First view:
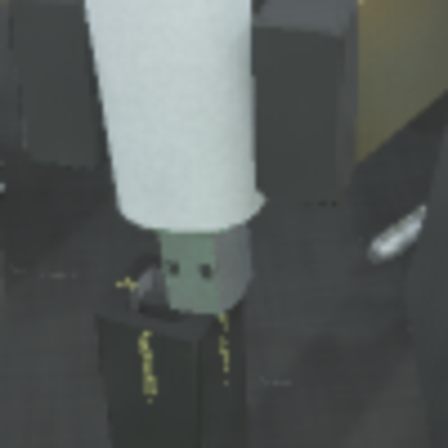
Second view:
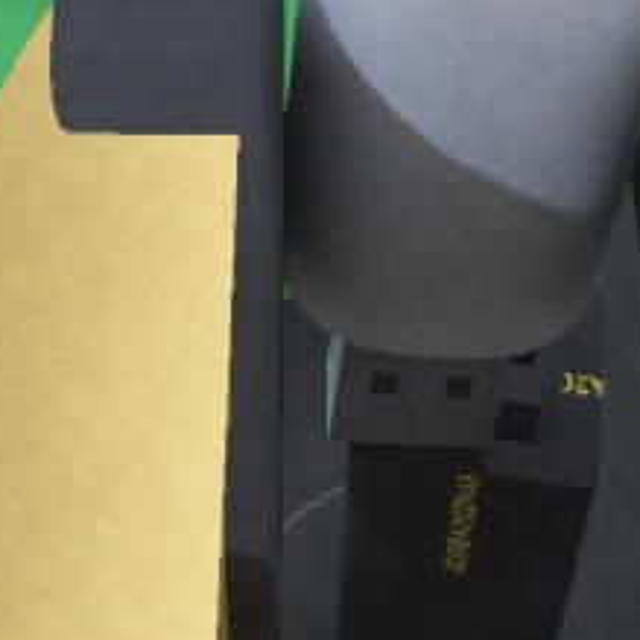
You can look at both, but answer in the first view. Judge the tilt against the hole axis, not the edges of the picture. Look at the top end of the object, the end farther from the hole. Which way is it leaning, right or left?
Left

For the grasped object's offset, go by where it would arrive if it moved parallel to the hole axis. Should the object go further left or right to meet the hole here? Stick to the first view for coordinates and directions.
left

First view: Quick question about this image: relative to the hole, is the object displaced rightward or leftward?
It's displaced rightward.

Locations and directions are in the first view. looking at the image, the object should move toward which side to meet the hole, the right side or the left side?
the left side

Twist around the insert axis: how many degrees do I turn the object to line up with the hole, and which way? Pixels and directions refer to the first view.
8°, clockwise

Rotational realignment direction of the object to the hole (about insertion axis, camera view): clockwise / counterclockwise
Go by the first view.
clockwise
